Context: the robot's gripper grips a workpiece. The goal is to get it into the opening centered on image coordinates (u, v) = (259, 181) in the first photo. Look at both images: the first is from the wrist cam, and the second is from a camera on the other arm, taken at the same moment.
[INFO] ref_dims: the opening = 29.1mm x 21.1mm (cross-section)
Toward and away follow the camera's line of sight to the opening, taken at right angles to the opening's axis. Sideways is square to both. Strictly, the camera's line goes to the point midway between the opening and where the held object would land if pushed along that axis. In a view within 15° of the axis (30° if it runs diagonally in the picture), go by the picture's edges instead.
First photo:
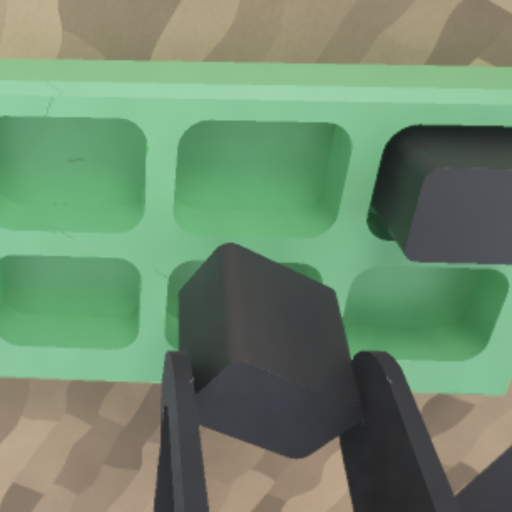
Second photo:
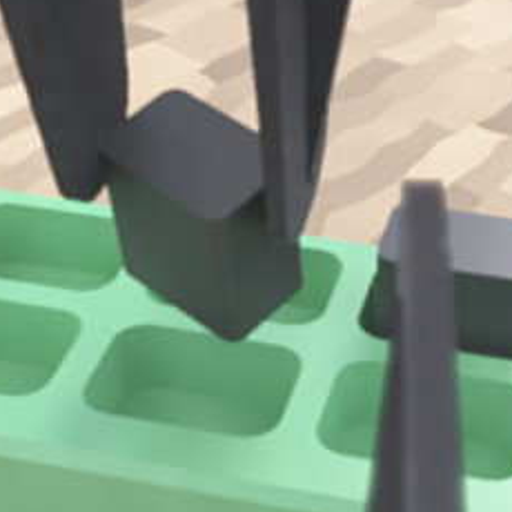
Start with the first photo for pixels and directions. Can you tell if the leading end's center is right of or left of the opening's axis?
Left
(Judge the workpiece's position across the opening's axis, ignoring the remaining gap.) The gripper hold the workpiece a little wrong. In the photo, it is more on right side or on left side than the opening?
Left side
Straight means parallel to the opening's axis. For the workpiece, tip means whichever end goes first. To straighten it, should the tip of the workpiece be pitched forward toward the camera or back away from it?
The tip should be pitched back away from the camera.
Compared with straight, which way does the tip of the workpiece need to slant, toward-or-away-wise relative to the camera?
Away from the camera
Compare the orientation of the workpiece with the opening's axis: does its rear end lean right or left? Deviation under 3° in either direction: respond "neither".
Left
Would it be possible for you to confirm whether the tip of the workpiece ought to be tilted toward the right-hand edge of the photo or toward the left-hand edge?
It ought to be tilted toward the left-hand edge.
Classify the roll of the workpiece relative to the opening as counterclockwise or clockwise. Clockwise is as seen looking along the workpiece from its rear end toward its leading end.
Clockwise
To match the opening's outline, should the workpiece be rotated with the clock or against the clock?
against
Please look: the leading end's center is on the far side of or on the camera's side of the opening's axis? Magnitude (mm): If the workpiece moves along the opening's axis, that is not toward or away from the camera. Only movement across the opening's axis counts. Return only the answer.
Far side, 14.9 mm
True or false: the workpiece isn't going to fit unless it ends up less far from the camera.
True
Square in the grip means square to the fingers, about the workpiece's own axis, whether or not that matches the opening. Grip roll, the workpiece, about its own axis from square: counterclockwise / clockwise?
Clockwise
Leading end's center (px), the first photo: x=256, y=295
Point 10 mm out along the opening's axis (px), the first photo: x=268, y=205
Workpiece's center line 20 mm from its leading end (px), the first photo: x=267, y=387
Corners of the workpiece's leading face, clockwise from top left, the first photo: x=225, y=237, x=342, y=293, x=282, y=345, x=171, y=298
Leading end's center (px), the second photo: x=213, y=274
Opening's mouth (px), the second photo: x=245, y=276
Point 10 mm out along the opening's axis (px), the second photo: x=244, y=223
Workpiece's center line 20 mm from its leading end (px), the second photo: x=198, y=176
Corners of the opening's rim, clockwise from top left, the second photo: x=178, y=227, x=349, y=253, x=318, y=329, x=135, y=300
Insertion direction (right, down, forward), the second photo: [-0.02, 0.87, 0.50]
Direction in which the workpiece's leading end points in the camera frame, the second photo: [0.05, 0.72, 0.69]
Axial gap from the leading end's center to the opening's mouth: 11.4 mm
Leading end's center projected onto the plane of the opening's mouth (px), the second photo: x=214, y=336
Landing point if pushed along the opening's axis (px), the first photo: x=247, y=264
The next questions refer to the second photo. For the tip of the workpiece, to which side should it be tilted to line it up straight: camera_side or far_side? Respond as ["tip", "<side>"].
["tip", "camera_side"]
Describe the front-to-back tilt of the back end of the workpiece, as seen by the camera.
Leaning toward the camera
